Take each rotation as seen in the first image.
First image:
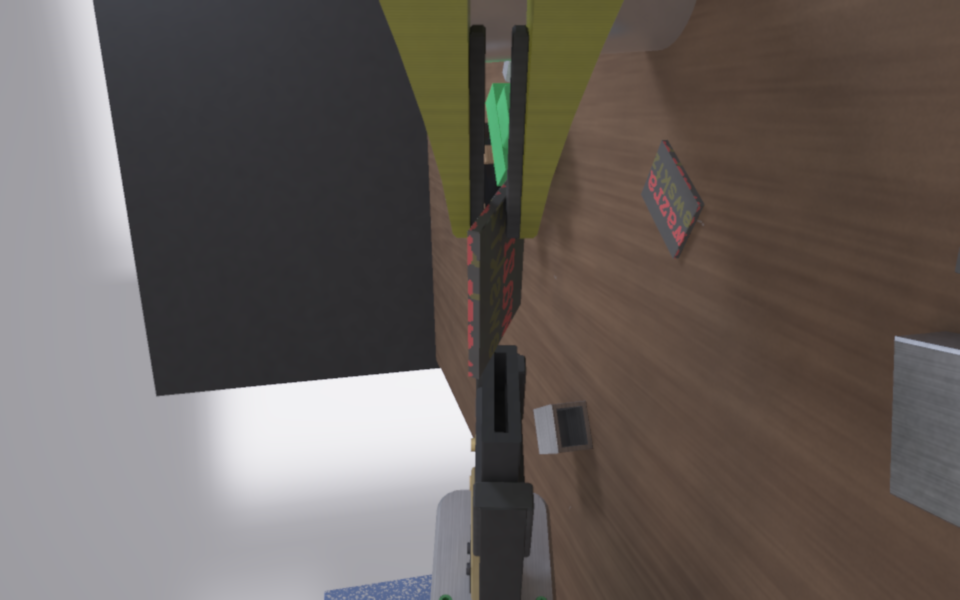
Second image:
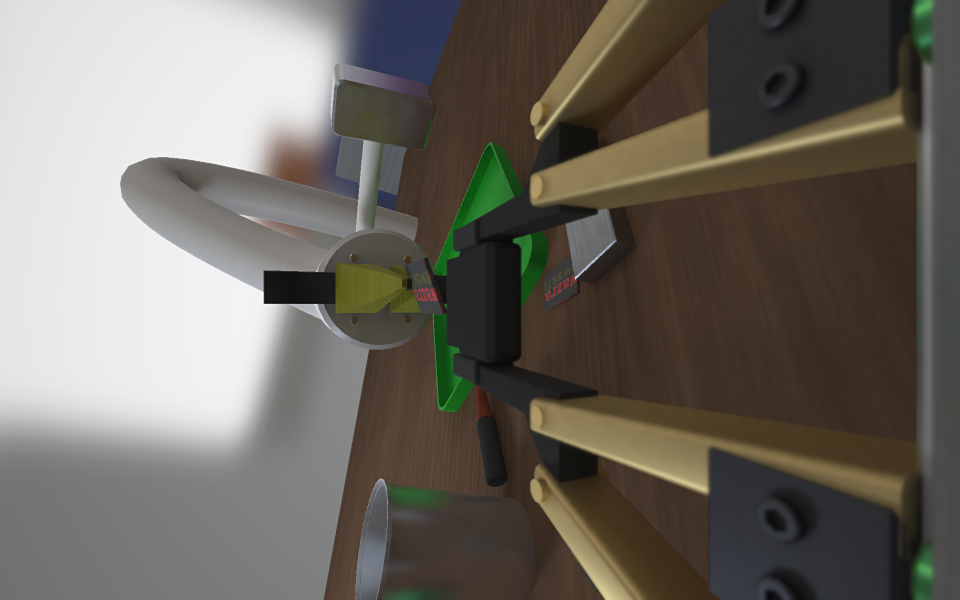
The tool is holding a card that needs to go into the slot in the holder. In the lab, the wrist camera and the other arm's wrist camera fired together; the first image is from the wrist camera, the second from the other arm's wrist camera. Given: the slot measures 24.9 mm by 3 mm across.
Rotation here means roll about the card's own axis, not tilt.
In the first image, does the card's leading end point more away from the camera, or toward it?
away
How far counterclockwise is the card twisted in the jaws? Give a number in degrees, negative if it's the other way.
-21
